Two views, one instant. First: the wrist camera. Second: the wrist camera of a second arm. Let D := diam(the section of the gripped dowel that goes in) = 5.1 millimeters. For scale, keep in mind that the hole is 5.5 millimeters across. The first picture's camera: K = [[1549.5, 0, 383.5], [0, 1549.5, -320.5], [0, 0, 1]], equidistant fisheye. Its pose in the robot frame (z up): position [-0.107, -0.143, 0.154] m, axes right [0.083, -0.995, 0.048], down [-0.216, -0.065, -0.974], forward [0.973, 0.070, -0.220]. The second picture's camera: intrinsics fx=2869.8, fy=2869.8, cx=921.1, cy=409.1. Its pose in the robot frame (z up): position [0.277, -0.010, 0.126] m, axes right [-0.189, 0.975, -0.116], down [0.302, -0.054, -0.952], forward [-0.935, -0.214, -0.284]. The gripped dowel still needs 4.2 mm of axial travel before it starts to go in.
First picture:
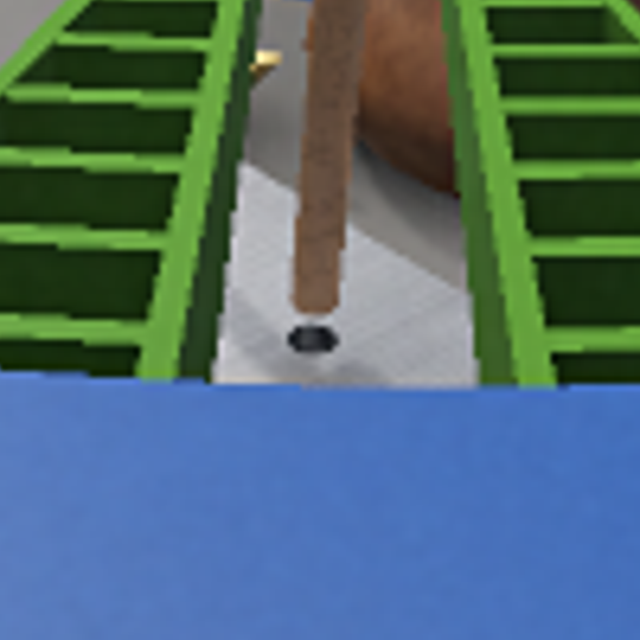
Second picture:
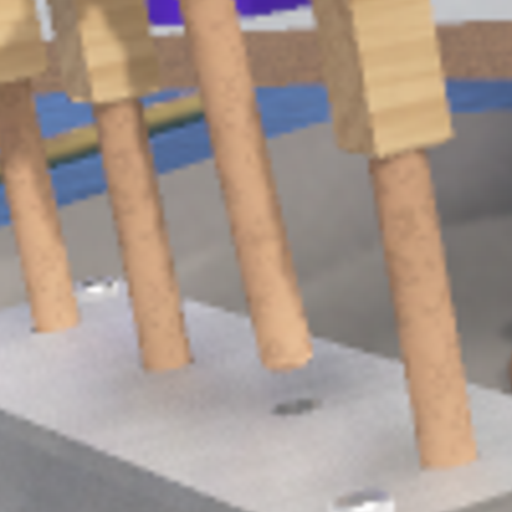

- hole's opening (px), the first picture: (312, 339)
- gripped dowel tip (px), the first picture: (313, 307)
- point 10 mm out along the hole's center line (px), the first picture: (315, 262)
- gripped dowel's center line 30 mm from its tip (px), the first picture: (335, 54)
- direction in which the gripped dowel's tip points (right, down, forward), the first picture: [-0.09, 0.97, 0.22]
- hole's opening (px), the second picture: (296, 407)
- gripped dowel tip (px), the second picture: (289, 366)
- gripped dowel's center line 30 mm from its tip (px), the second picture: (220, 65)
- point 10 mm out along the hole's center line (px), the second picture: (278, 309)
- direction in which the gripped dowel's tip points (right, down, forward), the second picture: [0.16, 0.95, 0.28]
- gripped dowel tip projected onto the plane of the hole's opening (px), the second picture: (296, 407)
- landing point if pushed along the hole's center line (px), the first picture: (312, 339)
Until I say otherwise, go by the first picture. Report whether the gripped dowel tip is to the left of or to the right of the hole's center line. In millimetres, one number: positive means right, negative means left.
0.0
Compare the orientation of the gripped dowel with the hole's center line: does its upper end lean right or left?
right
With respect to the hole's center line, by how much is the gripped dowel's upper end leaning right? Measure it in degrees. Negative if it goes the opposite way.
2
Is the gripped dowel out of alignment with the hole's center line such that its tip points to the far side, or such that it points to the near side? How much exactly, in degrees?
0°
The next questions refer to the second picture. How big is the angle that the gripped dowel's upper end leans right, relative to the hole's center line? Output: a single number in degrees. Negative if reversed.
-2
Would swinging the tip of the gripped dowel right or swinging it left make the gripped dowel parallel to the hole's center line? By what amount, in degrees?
left, 2°
